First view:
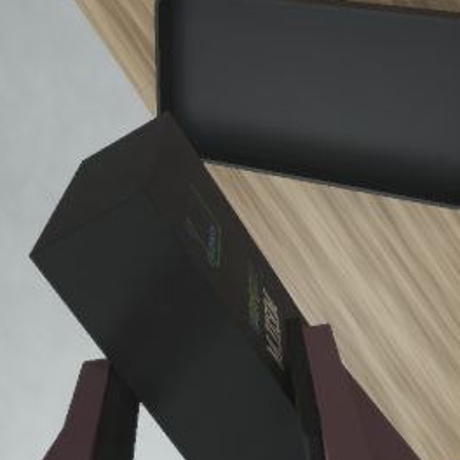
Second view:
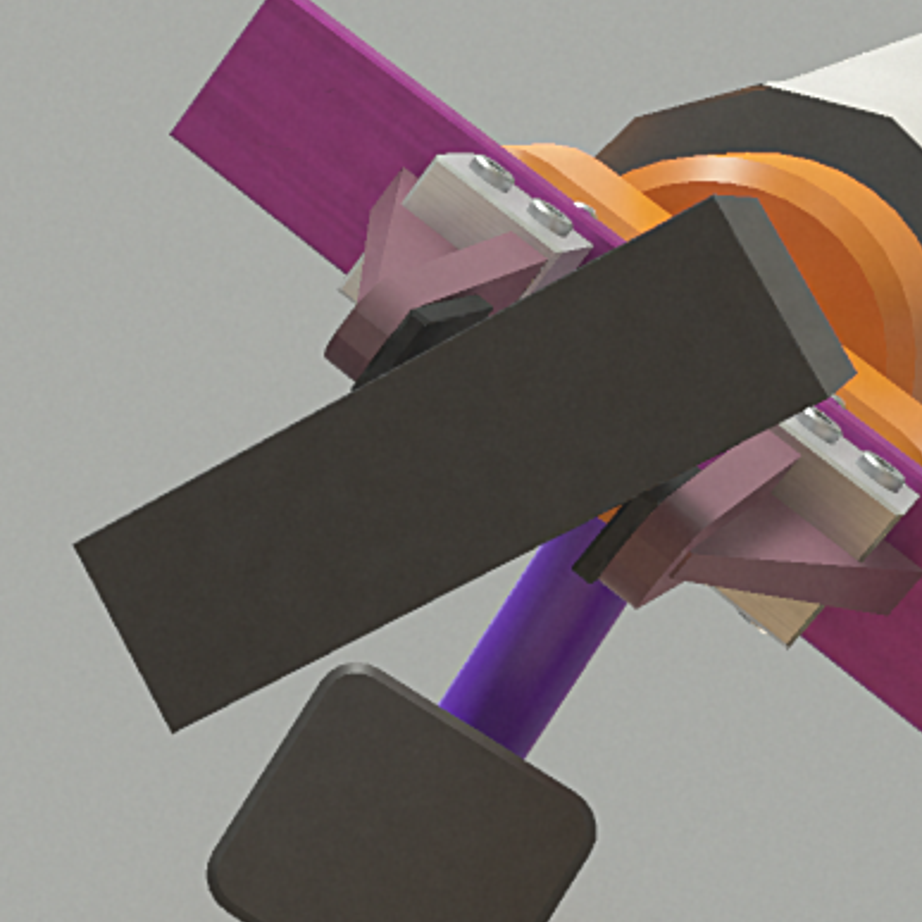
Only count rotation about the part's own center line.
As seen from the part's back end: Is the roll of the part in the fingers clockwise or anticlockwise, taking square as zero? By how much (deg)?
anticlockwise, 23 degrees
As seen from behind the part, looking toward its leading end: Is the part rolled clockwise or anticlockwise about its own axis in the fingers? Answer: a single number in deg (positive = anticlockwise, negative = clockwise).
23
